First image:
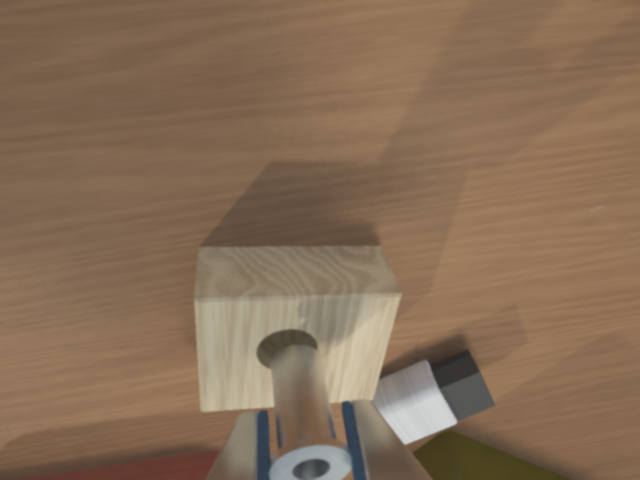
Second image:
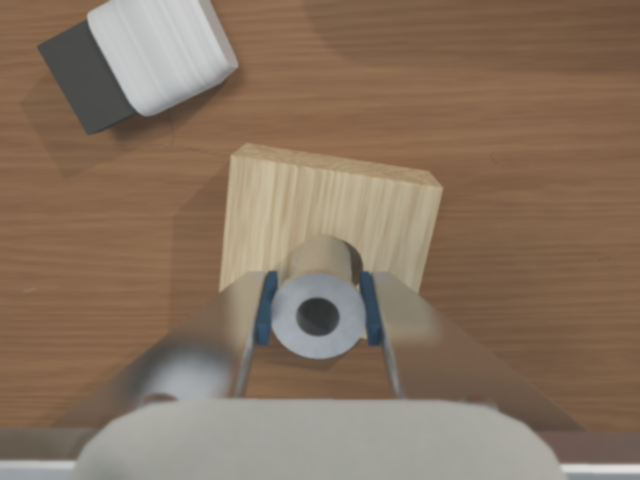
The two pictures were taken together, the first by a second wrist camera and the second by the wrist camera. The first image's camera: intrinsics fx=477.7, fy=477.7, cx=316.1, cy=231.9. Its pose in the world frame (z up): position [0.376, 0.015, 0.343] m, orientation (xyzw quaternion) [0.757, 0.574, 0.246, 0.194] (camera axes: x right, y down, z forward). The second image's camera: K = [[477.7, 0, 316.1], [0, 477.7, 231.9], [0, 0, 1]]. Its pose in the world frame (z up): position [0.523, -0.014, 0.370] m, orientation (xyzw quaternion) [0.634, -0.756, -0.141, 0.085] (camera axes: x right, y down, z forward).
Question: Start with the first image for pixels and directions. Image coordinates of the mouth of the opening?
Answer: (287, 350)
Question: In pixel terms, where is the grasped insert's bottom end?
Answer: (295, 362)
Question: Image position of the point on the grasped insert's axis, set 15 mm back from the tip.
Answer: (302, 410)
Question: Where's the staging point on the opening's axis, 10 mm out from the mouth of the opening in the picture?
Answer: (291, 381)
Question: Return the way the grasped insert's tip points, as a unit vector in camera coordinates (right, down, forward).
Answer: [-0.15, -0.58, 0.80]
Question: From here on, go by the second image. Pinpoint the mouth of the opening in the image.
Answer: (331, 268)
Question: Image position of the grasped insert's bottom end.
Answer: (323, 259)
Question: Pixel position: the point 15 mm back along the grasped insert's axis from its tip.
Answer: (320, 284)
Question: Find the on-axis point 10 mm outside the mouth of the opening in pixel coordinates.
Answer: (330, 284)
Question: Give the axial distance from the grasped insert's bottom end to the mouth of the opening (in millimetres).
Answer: 1.7 mm
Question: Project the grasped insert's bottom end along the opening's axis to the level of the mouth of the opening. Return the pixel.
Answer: (323, 257)
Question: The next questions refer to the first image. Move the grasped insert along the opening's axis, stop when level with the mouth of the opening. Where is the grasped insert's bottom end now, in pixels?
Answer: (295, 357)
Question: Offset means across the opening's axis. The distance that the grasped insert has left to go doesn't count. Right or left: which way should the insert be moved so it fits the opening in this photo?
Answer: left
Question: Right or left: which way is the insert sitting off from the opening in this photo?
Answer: right
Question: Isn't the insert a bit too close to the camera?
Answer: No
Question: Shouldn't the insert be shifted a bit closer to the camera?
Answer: Yes
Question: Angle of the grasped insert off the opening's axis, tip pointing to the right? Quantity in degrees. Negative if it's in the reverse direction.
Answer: 0
